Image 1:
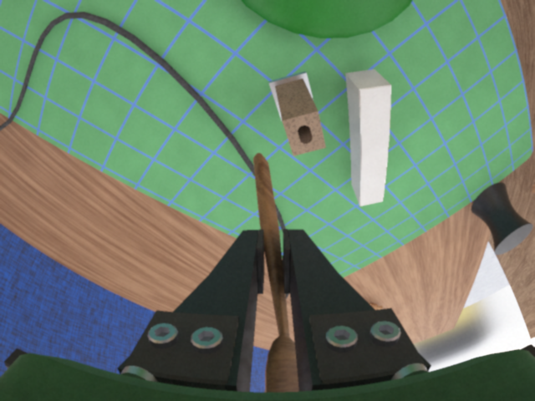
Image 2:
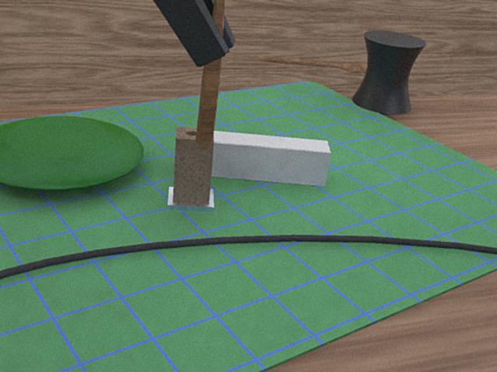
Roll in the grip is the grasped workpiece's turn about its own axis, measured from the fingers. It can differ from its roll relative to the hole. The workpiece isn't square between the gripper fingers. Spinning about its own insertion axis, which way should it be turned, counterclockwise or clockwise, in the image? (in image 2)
clockwise

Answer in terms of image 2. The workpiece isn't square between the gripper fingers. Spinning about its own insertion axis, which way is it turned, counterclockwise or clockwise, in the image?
counterclockwise

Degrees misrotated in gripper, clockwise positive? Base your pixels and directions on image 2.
-31.6°

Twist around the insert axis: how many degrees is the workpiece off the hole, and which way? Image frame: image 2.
15.9°, counterclockwise

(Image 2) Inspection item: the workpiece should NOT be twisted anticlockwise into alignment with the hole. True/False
True

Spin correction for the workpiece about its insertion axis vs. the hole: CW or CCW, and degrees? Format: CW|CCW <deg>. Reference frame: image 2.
CW 15.9

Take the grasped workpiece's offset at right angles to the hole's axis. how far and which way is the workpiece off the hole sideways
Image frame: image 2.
5.3 mm right

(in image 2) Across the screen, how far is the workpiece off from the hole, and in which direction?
5.3 mm to the right

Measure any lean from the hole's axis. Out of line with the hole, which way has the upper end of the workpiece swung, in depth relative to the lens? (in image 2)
Away from the lens

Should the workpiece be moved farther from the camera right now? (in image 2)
Yes

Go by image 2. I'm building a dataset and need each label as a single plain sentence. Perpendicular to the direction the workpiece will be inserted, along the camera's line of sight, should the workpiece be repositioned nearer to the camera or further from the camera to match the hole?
It should be repositioned further from the camera.

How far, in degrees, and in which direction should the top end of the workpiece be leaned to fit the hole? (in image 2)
2.2° to the left

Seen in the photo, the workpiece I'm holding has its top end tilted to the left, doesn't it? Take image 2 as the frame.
No

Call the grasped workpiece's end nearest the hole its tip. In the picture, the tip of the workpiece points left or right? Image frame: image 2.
left
